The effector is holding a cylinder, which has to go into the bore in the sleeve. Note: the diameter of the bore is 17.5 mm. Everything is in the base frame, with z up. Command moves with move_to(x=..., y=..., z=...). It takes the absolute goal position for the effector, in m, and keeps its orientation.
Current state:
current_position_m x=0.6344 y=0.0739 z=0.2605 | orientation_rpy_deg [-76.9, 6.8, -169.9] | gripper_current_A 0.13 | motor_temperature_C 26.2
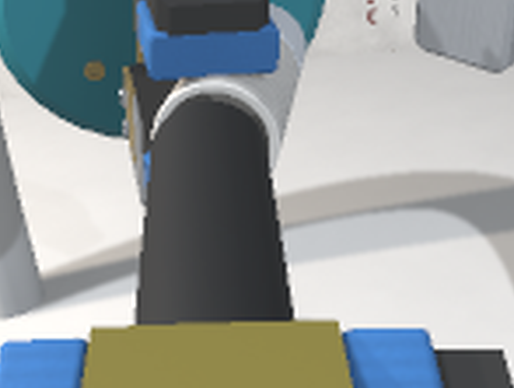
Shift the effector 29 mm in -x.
move_to(x=0.6054, y=0.0739, z=0.2605)
